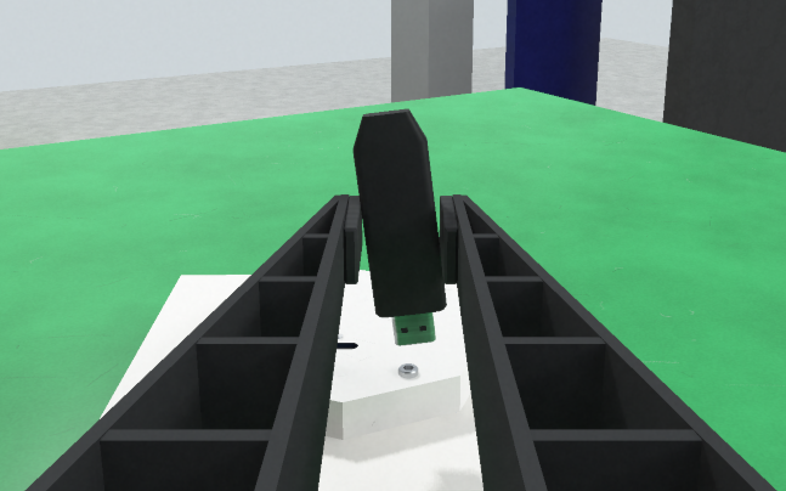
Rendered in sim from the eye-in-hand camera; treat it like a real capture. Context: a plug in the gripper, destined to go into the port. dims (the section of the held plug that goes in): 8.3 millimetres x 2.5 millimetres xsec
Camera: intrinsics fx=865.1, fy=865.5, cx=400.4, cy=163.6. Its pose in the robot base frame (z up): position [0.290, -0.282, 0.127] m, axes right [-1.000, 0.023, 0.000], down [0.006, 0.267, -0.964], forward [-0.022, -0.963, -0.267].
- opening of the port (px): x=338, y=346
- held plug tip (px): x=415, y=342
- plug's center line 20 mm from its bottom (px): x=403, y=247
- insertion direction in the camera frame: [0.00, 0.96, 0.27]
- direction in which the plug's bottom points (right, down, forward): [0.12, 0.97, 0.22]
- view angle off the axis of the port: 62.7°
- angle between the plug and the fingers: 92.7°
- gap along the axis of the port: 9.9 mm
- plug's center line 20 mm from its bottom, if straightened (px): x=416, y=248
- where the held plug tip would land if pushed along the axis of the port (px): x=415, y=386

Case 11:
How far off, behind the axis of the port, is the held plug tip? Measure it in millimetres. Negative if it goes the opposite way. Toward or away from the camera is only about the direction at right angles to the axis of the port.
-18.1

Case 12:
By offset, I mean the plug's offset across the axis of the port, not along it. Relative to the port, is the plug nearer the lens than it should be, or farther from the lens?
Nearer

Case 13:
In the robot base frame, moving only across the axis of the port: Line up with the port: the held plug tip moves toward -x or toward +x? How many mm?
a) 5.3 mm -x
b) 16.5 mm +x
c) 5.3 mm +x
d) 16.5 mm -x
b

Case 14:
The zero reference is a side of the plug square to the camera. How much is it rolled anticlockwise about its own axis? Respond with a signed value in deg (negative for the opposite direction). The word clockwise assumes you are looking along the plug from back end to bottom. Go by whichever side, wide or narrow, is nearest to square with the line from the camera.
-2.3

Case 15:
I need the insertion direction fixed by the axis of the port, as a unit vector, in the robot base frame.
[0.00, 0.00, -1.00]

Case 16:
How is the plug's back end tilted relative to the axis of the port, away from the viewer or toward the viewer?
away

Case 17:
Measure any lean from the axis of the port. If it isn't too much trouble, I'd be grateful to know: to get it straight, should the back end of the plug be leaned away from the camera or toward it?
Toward

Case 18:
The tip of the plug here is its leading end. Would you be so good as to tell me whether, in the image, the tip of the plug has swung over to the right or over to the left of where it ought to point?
It has swung 7.0° over to the right.

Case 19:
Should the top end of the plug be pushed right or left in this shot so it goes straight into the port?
Right.

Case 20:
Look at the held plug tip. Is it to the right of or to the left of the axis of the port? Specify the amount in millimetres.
right, 16.3 mm

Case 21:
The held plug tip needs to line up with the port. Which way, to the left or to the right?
left

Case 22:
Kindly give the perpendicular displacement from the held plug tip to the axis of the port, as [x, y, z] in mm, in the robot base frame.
[16.5, -18.0, 0.0]

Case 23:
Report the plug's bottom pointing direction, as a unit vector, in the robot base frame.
[-0.12, 0.05, -0.99]
